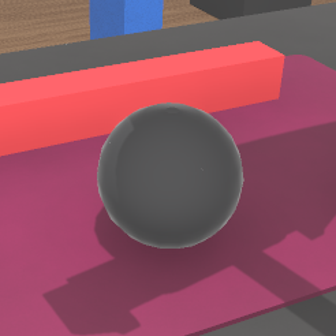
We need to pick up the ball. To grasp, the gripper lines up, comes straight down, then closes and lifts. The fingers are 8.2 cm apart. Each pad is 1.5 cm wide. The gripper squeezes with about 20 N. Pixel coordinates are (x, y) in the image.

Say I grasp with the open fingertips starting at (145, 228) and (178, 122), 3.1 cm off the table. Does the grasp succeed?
Yes.
